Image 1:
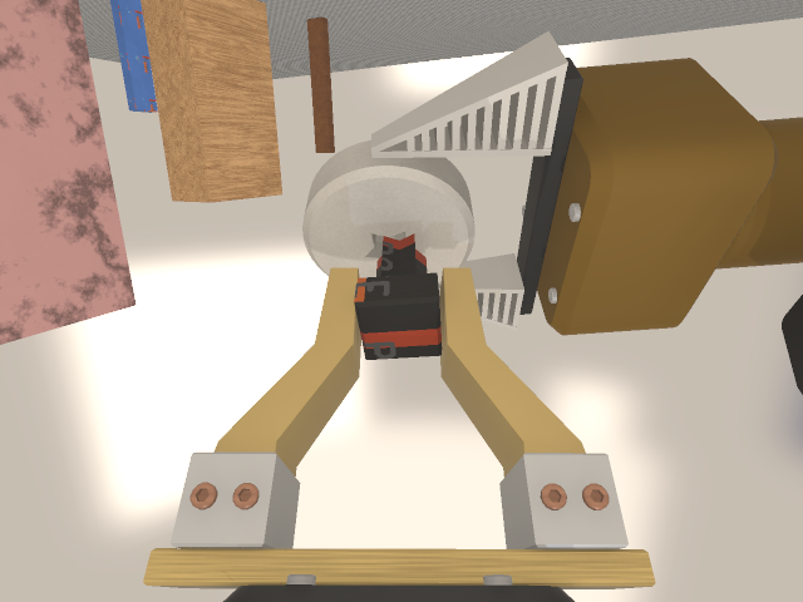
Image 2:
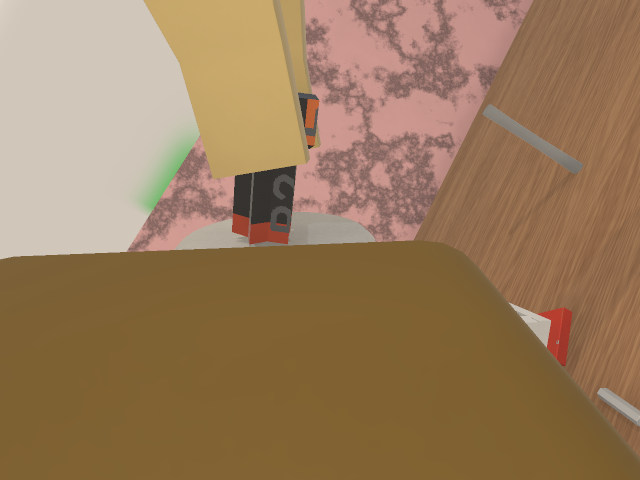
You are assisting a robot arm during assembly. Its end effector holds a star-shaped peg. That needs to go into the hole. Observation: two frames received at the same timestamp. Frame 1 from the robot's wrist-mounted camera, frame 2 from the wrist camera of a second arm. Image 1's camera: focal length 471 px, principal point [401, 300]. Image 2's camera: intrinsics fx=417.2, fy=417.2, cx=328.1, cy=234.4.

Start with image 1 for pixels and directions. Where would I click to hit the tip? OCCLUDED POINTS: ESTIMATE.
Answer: [400, 252]
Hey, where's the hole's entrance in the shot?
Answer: [390, 250]
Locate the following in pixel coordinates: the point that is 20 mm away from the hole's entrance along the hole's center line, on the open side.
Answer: [388, 297]
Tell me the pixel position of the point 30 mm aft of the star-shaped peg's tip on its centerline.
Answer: [400, 316]
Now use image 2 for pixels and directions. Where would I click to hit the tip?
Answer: [263, 235]
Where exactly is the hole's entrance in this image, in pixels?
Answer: [265, 236]
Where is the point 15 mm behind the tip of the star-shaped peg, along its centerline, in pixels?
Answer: [268, 179]
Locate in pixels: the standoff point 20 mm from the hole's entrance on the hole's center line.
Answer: [259, 161]
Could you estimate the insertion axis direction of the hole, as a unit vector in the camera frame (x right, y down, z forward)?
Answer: [0.04, 0.95, 0.31]
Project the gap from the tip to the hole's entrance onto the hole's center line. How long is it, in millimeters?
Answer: 1.3 mm
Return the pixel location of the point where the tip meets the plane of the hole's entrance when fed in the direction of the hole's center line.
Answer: [264, 240]
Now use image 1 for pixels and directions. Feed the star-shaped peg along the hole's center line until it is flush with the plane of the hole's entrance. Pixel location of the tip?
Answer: [400, 249]
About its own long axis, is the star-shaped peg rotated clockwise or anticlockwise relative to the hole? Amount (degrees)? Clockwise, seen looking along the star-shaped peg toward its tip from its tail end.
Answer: Anticlockwise, 1.1 degrees
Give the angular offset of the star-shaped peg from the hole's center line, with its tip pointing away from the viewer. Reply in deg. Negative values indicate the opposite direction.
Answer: 9.2
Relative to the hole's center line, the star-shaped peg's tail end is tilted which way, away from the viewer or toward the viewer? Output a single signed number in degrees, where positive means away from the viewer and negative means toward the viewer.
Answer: -9.2
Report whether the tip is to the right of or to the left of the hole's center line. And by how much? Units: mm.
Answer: Right, 3.4 mm
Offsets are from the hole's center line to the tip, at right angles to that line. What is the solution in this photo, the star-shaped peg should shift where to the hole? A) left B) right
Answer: A
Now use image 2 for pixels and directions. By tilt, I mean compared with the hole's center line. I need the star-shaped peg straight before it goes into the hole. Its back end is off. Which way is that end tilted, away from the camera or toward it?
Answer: Toward the camera.
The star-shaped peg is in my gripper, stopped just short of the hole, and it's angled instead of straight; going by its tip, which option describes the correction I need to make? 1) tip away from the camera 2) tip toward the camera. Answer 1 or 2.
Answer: 2
